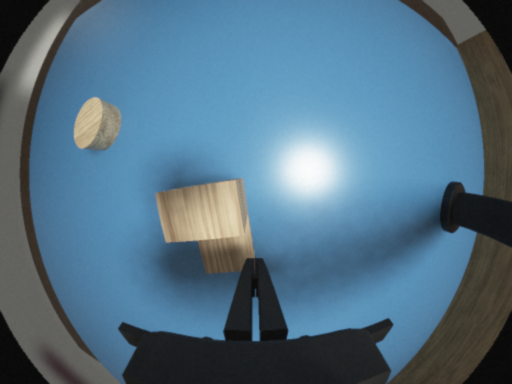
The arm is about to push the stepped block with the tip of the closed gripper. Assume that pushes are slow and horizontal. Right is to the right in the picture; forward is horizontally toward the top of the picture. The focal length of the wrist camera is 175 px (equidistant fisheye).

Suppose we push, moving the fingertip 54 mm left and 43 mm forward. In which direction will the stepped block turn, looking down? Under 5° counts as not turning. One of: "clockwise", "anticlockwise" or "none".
clockwise

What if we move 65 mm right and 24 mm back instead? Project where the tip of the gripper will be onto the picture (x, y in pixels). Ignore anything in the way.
(329, 284)

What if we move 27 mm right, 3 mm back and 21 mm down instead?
(284, 257)

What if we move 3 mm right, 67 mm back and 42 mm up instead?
(258, 359)

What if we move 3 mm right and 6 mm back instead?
(258, 272)

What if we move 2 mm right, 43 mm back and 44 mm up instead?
(258, 348)
